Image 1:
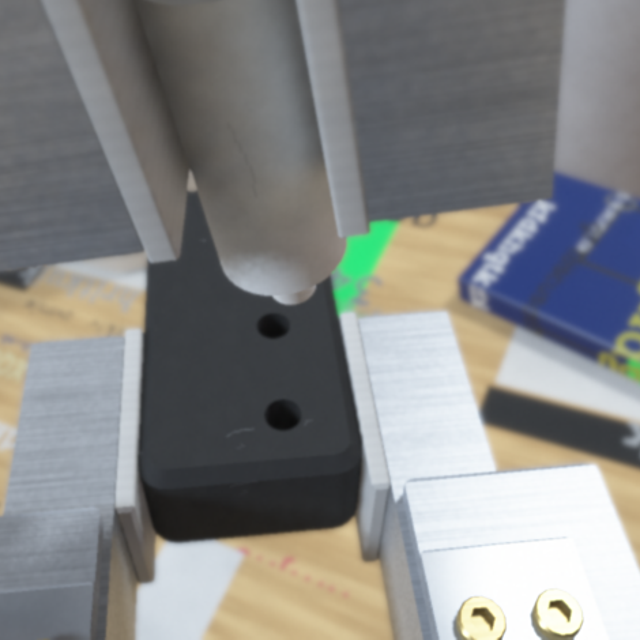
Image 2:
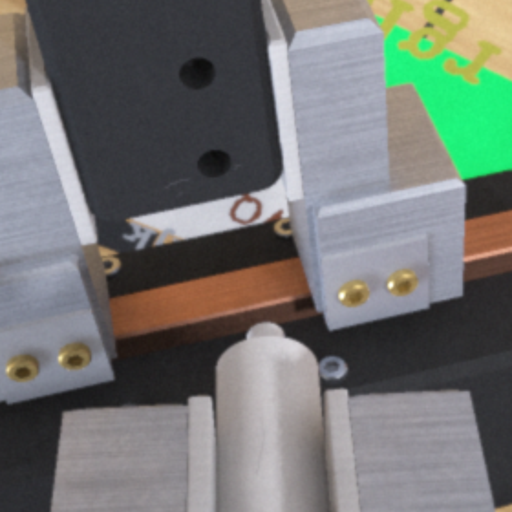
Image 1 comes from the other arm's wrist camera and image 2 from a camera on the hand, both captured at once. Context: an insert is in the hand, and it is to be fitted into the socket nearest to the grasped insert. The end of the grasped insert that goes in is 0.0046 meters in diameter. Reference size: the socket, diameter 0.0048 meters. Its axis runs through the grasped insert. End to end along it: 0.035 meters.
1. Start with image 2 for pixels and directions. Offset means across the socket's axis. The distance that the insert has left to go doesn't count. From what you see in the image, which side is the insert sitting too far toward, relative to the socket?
The right

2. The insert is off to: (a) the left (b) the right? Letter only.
b

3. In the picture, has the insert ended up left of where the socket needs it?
No

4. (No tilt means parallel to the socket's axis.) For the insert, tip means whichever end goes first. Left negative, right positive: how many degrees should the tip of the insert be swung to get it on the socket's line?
-9°

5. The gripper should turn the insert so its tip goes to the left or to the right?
So the tip goes to the left.

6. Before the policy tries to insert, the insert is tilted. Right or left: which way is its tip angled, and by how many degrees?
Right, 9 degrees

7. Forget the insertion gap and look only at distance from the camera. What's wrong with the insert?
Too far from the camera.

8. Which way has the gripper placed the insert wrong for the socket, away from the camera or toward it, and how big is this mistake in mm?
Away from the camera, 5 mm.
